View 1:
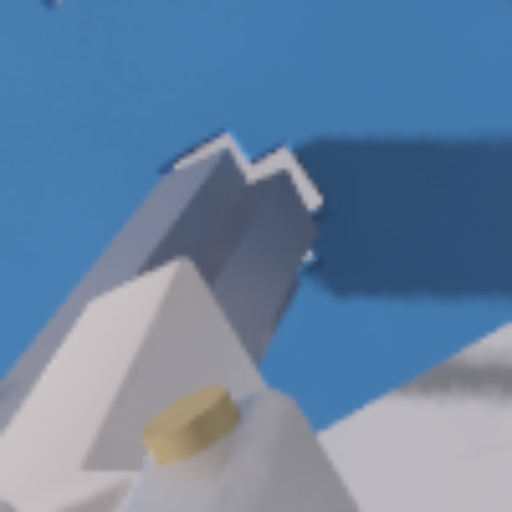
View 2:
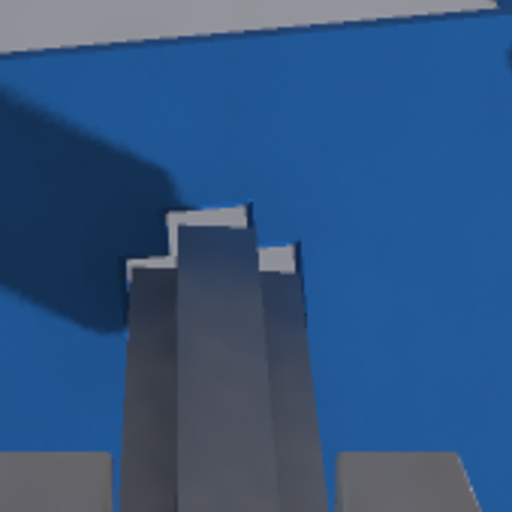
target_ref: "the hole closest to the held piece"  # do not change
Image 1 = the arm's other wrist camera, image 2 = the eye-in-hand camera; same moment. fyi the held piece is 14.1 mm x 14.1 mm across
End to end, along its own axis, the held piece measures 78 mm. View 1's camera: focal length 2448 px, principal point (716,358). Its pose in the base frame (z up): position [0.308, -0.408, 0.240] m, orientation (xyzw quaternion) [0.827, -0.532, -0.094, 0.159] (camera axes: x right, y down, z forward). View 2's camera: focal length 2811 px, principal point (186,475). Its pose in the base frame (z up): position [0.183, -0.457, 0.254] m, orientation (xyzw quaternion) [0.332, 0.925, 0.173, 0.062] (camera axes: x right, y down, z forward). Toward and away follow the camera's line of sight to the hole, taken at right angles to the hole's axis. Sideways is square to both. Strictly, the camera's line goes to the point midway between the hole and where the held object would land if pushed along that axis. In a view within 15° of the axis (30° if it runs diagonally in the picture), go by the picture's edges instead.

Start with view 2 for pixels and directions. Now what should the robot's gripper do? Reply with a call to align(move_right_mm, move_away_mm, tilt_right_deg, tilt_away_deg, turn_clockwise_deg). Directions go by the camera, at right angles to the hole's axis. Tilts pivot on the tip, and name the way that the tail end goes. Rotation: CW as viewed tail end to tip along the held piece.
align(0.0, 0.0, 0, -2, -7)

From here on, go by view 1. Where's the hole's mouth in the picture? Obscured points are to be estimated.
(241,217)

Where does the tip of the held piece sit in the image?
(235,226)

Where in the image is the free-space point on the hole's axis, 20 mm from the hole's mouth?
(201,290)

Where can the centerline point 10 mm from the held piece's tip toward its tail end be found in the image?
(214,259)

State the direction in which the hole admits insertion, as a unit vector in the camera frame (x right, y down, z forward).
[-0.01, -0.36, 0.93]

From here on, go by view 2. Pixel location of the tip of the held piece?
(213,303)

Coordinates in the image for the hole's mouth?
(212,292)

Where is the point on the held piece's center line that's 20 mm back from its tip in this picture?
(216,387)

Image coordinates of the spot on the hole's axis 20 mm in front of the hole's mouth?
(215,369)

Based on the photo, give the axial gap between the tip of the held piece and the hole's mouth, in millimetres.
2.8

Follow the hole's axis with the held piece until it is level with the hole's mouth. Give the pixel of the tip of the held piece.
(213,293)

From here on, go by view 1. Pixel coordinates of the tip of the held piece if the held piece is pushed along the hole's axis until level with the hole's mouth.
(240,217)

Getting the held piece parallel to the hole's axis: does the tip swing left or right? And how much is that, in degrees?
1° left
